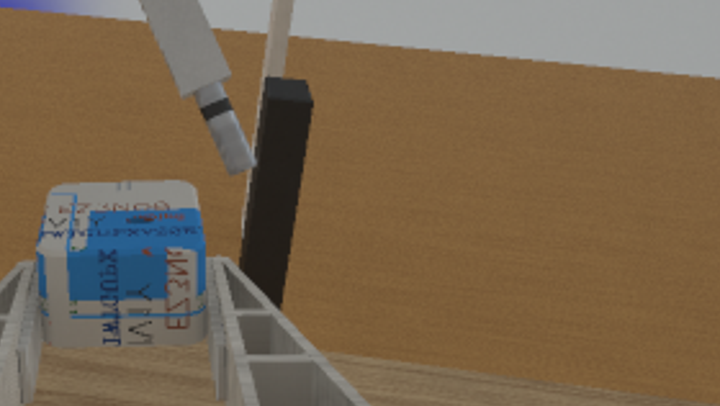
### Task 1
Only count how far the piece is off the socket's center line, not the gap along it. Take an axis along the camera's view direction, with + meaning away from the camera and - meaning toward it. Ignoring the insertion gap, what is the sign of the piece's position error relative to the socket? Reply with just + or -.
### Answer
-

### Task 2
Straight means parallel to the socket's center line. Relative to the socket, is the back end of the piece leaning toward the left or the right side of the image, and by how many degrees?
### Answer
Toward the left side, 22 degrees

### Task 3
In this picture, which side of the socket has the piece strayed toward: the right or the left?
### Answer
It has strayed toward the right.

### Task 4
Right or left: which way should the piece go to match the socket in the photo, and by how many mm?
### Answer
Left, 18.4 mm

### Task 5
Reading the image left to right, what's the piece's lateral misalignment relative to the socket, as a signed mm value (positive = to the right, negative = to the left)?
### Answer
+18.4 mm

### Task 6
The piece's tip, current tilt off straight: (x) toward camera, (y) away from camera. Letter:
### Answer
x

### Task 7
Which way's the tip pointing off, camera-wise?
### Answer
Toward the camera.
